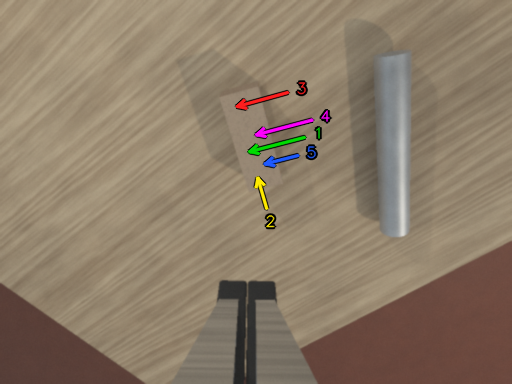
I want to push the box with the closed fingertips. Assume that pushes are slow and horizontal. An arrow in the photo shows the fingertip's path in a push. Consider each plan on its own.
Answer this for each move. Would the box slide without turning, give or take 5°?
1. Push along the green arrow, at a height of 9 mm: No
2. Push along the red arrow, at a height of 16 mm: No
